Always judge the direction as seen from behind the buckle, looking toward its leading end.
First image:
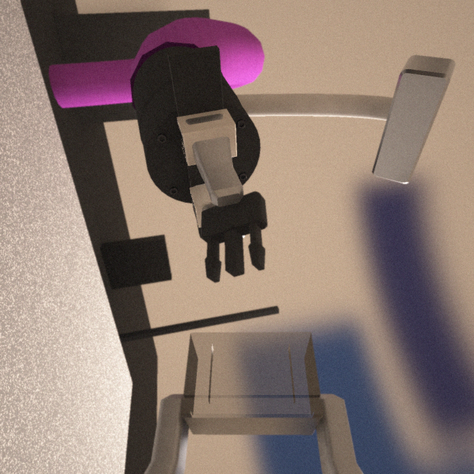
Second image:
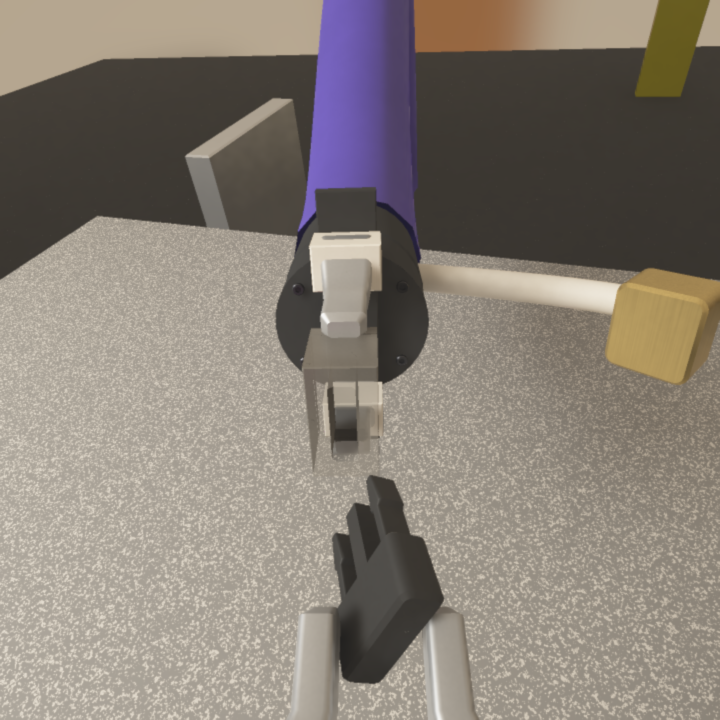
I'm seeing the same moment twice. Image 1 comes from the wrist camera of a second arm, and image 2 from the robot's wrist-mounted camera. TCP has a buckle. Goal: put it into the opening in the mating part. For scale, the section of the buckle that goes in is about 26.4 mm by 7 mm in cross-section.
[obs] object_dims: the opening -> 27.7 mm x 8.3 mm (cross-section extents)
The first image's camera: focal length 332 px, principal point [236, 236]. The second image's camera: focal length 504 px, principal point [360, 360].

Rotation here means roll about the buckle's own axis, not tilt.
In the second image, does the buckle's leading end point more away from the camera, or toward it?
away
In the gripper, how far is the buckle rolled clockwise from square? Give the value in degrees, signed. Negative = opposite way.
27
